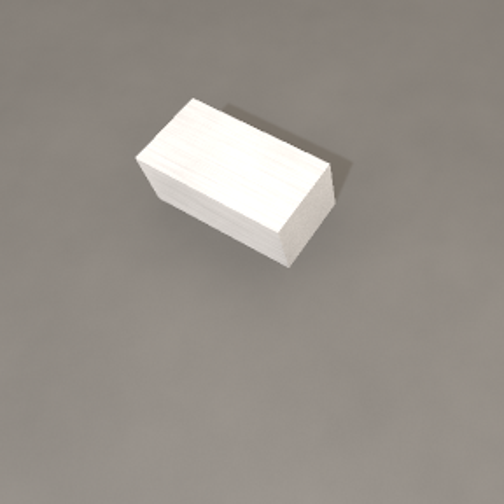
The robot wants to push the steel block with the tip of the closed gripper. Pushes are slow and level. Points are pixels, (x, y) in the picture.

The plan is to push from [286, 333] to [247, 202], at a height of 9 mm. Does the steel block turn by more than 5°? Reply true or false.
true
